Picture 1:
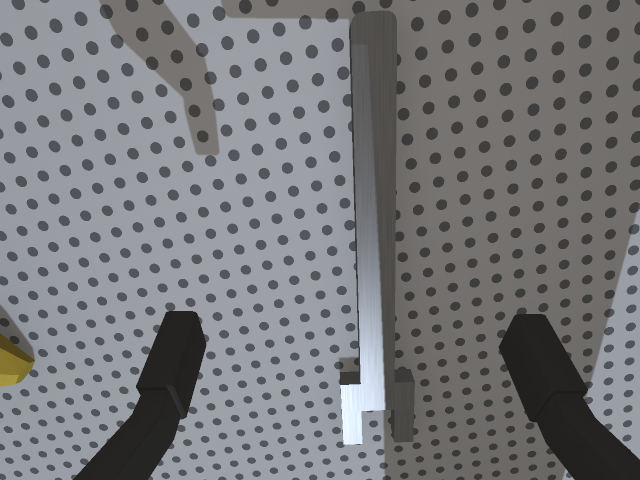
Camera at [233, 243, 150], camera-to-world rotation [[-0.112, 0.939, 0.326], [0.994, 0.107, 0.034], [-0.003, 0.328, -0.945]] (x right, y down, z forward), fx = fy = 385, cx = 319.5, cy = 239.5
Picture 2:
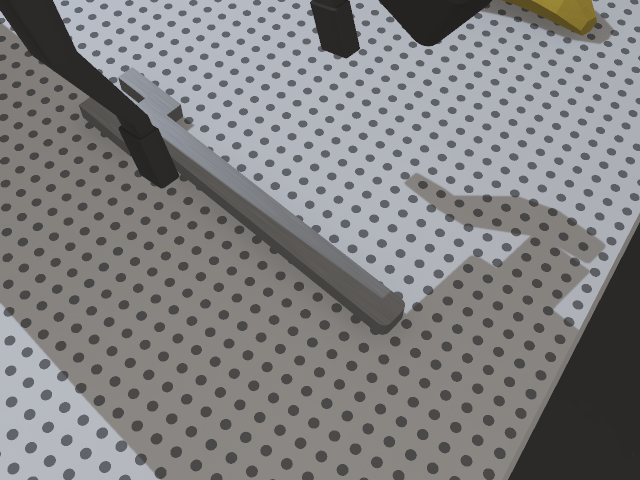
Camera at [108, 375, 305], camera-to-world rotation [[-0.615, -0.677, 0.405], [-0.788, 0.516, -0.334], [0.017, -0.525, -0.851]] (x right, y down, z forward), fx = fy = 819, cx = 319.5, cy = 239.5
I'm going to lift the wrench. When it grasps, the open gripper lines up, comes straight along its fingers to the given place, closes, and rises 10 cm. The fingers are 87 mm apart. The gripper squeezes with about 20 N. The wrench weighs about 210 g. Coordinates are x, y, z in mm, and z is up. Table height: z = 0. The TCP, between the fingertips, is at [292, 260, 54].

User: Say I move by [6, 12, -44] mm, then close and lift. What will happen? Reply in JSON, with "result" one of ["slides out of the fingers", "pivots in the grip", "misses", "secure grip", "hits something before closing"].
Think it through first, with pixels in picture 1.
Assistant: Open fingertips: [265, 285] and [481, 287]
Their height above the table: 9 mm
Way in: clear.
The fingers overlap it by 2 mm from their tips.
Width at the pads: 14 mm
Once gripped, the pads press on it about 5° from head-on.
Weight: about 210 g
Center of mass: [375, 282]
The pads can hold that.
Answer: {"result": "secure grip"}

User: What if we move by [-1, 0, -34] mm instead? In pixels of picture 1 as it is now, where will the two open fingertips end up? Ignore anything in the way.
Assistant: [229, 276] and [464, 278]

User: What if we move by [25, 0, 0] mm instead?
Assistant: [201, 397] and [483, 399]

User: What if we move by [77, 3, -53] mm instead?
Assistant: [238, 406] and [419, 408]

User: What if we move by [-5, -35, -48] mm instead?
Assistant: [148, 242] and [366, 244]

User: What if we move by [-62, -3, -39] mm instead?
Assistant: [230, 101] and [494, 103]

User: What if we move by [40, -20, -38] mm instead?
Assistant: [179, 356] and [390, 358]

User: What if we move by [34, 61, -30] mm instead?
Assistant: [379, 377] and [600, 379]
